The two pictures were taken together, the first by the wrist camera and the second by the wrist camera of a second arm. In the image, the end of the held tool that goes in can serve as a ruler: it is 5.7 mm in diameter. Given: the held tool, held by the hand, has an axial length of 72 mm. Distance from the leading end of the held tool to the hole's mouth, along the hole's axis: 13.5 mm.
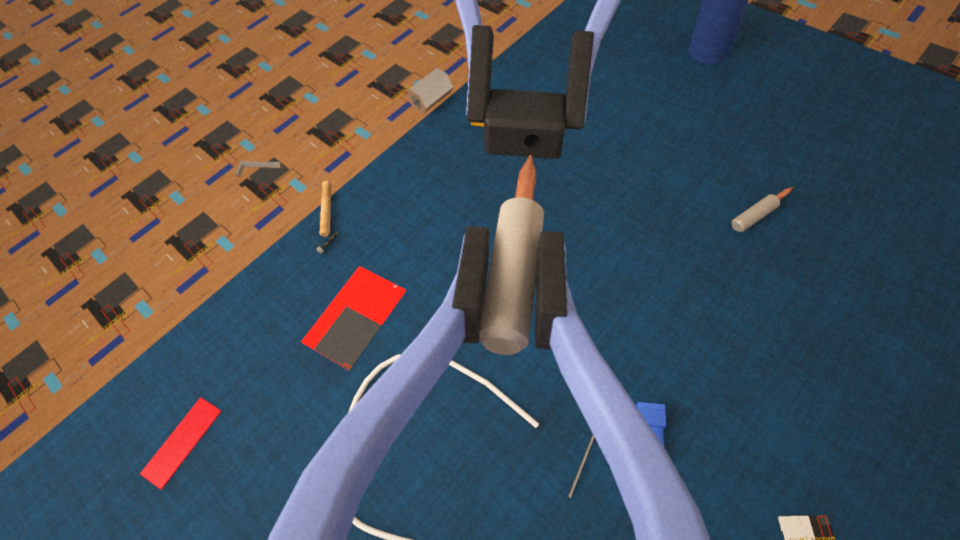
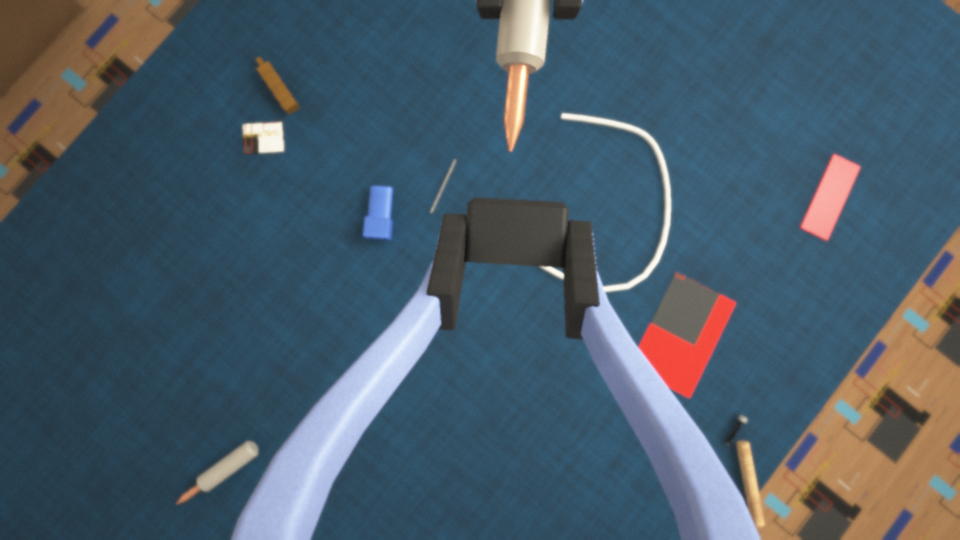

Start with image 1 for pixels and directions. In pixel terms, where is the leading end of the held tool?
(530, 155)
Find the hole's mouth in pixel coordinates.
(532, 141)
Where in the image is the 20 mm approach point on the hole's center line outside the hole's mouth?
(529, 181)
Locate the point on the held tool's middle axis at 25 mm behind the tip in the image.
(522, 211)
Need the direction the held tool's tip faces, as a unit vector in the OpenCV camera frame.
[0.16, -0.81, 0.56]
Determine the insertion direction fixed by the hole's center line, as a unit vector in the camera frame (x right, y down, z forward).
[0.11, -0.82, 0.56]
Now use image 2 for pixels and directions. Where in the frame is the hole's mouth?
(506, 201)
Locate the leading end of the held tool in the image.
(510, 151)
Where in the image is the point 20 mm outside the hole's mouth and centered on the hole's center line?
(510, 133)
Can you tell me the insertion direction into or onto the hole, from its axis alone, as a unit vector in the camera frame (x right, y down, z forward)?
[-0.06, 1.00, 0.02]
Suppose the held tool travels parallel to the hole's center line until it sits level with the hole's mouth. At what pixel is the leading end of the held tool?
(507, 199)
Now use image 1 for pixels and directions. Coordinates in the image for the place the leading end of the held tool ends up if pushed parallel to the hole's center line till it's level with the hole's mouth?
(532, 129)
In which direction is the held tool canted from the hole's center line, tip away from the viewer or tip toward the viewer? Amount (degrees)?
0°
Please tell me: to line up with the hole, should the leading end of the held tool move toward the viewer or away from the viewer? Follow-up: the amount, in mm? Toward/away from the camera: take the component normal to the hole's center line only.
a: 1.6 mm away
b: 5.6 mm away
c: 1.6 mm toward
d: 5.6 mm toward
b
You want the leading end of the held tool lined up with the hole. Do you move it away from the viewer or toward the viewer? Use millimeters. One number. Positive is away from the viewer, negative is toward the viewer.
5.6
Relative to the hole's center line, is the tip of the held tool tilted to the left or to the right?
Right
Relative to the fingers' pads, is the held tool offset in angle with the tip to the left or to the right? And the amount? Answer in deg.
4° right
